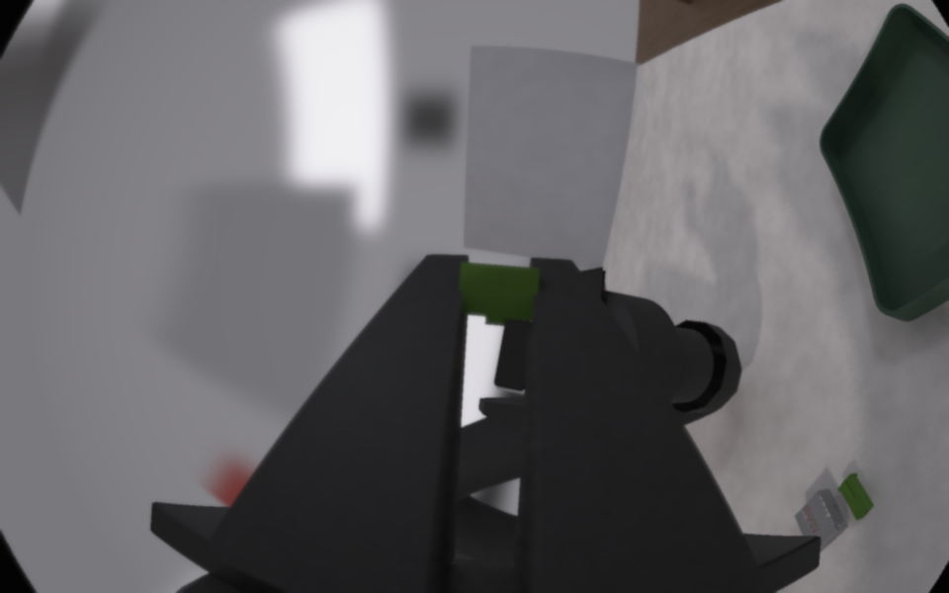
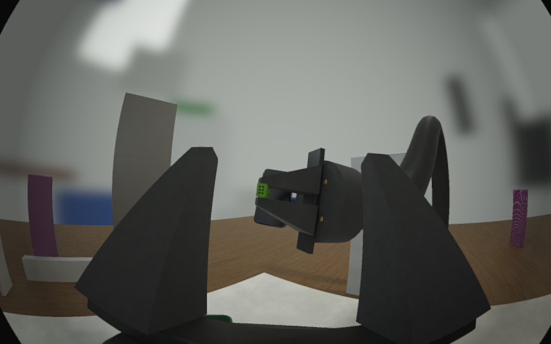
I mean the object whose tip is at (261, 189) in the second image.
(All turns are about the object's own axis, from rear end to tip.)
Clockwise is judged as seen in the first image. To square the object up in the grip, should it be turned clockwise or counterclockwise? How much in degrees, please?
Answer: counterclockwise, 2 degrees
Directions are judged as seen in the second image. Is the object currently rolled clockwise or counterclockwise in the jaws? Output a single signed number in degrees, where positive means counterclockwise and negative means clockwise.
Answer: 2
